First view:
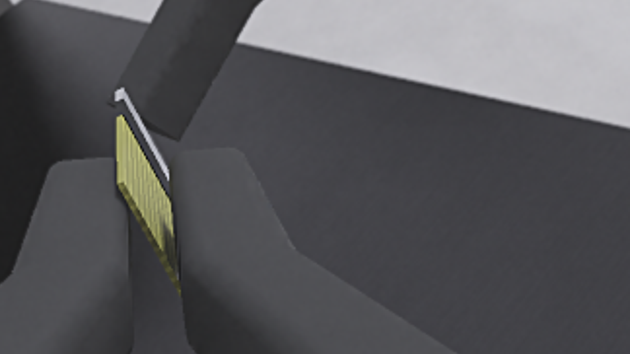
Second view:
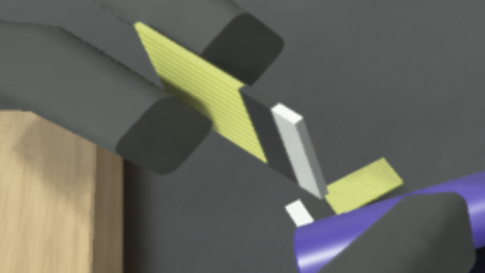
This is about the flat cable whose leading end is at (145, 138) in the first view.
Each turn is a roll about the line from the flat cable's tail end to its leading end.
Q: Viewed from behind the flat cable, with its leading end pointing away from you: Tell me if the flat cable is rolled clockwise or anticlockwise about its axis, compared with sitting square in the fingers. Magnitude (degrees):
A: Anticlockwise, 23°
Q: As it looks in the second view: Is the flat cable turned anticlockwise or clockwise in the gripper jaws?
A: Clockwise
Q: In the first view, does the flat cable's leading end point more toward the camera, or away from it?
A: Away
